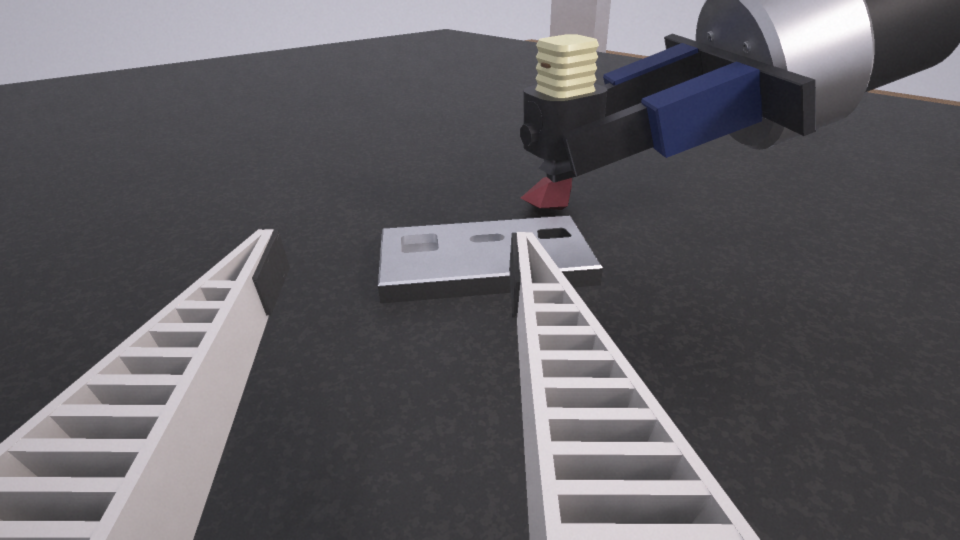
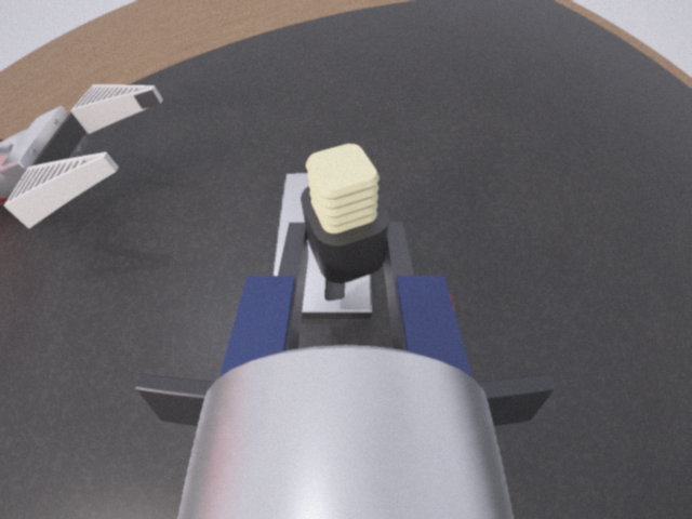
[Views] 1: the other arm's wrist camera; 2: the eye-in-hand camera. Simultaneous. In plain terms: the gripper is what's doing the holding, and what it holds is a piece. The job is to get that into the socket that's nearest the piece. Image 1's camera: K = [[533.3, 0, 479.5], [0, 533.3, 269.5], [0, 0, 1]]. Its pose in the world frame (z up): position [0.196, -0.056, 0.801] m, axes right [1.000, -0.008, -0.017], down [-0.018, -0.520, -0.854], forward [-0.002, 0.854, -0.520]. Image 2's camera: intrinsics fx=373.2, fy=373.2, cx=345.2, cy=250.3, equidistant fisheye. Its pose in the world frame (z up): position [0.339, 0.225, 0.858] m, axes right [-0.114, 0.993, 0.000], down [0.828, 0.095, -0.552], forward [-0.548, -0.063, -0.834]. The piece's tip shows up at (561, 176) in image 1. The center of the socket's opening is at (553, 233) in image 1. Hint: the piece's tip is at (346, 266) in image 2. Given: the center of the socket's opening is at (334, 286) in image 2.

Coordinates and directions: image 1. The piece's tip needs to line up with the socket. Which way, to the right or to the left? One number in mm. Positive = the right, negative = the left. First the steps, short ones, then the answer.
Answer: Lower end at (561, 176), socket at (553, 233)
Gap along the axis ≈ 30.3 mm
Pushed straight in, it lands at (557, 227)
Its miss has a component of 4.1 px to the right
Scale that way ≈ 1.8 px/mm
Offset = 4.1 / 1.8 = 2.3 mm
=> -2.3

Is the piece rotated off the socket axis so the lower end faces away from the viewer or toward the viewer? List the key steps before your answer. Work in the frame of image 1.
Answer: If it were straight, the piece would be seen about 69° from end-on
It's seen about 67° from end-on
Its upper end leans 69 - 67 = 2° toward the viewer, so its lower end points away from the viewer
=> Away

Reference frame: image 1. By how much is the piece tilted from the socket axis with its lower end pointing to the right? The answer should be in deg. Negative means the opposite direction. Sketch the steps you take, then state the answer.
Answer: Lower end at (561, 176)
50 mm back along its center line: (565, 80)
If it were straight, that would be at (567, 80)
The difference has a component of 1.9 px to the left
At about 2.07 px/mm, that's 1.9 / 2.07 = 0.9 mm
Its upper end leans asin(0.9 / 50) = 1° that way, so its lower end points to the right
=> 1

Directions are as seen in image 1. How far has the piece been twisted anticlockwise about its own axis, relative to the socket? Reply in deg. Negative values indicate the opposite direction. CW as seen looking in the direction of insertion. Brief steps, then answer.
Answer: Across its lower end, its midline runs from (549, 179) to (572, 173)
Matched to the socket, that would run from (547, 177) to (574, 175)
So it's rolled about 22° anticlockwise
=> 22

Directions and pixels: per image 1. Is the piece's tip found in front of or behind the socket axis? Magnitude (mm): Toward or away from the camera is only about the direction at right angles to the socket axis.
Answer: 7.7 mm behind

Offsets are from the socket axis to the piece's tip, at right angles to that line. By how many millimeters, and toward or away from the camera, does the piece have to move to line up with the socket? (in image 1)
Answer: 7.7 mm toward the camera.
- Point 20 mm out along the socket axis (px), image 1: (555, 200)
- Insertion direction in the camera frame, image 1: [0.02, 0.85, 0.52]
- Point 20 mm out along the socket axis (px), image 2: (334, 269)
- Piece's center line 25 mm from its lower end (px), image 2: (345, 236)
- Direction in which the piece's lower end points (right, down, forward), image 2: [0.03, 0.57, 0.82]
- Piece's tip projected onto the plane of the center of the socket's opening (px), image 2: (346, 293)

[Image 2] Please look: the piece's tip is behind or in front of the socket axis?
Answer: In front

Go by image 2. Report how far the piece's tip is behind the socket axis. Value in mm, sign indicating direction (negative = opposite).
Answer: -4.4

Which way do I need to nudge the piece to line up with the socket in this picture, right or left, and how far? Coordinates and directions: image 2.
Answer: Left, 6.7 mm

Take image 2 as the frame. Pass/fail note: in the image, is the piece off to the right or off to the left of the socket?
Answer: Off to the right
